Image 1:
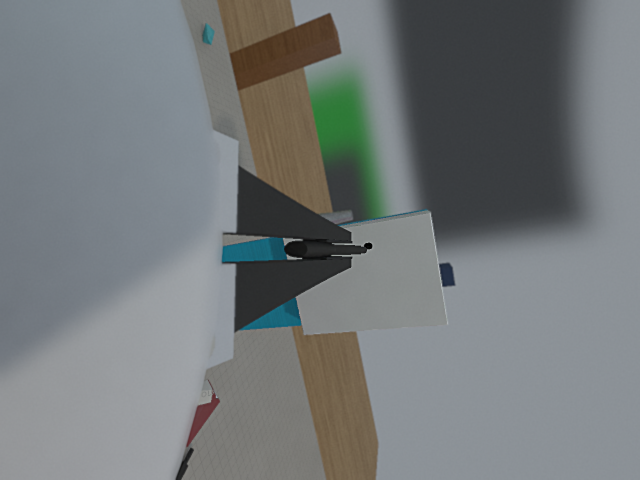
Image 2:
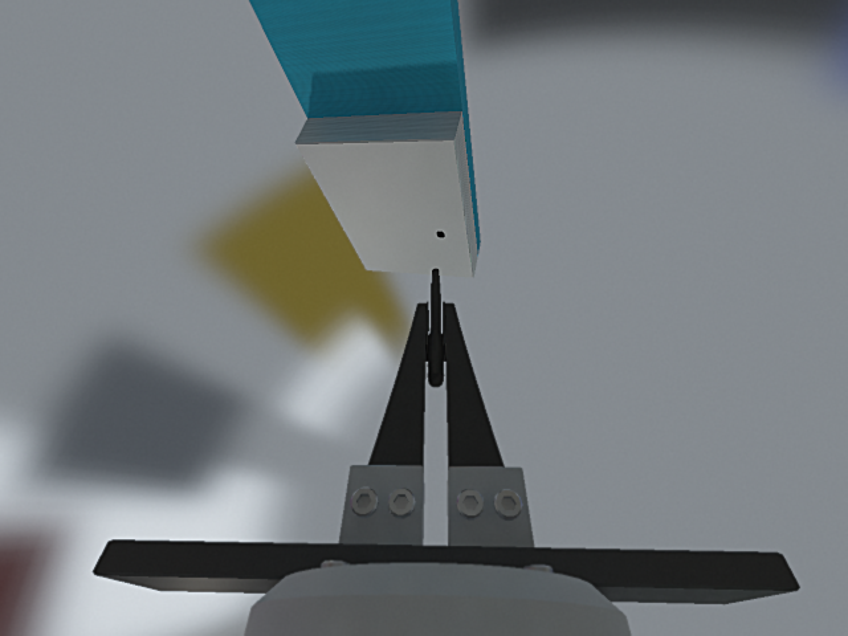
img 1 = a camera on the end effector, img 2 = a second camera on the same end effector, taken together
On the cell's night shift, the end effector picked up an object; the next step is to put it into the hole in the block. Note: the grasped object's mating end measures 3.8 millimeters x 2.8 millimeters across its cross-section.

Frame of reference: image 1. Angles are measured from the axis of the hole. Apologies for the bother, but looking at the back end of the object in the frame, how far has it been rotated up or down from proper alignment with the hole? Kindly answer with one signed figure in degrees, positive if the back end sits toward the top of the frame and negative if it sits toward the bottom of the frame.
+10°

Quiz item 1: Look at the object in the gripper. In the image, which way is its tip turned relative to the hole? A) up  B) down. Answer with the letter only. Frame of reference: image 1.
B

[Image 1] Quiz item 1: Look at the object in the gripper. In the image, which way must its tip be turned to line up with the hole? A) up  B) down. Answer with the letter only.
A

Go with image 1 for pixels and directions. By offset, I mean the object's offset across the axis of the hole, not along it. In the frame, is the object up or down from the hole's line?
It's up from the line in the frame.

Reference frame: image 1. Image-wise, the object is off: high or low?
High

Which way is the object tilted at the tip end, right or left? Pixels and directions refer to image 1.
Right

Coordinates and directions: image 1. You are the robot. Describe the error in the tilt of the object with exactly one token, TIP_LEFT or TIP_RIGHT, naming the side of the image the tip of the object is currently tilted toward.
TIP_RIGHT
